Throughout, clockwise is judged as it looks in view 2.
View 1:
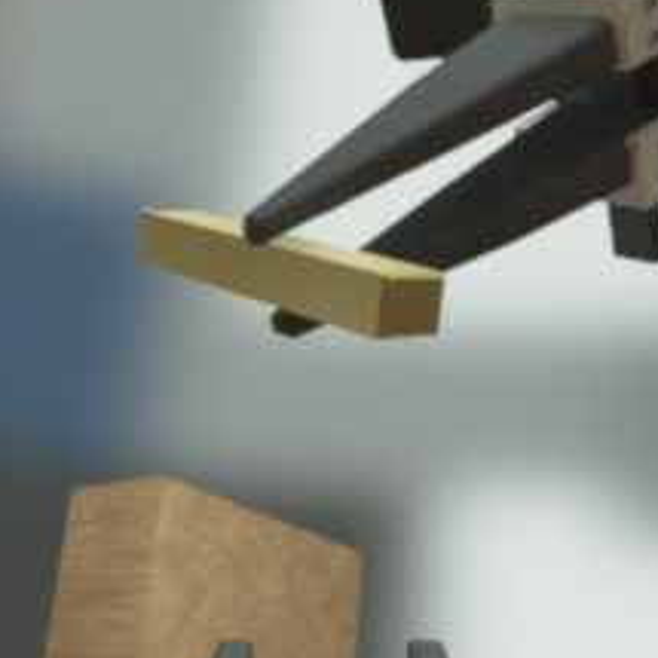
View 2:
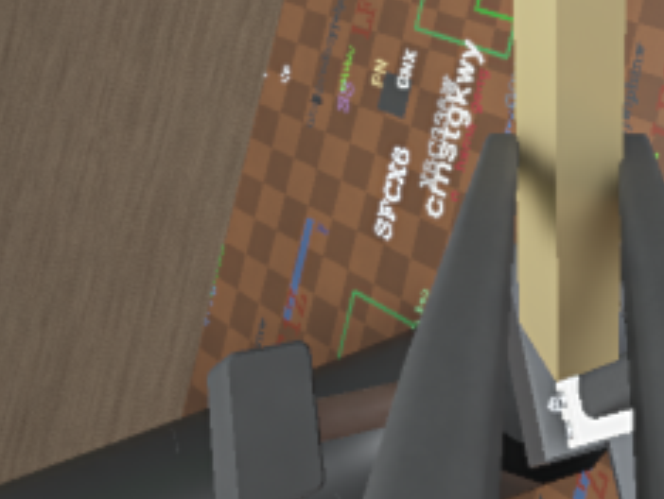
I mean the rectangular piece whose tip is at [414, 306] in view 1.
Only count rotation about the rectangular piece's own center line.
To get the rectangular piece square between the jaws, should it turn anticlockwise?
no

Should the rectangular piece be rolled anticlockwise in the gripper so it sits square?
no
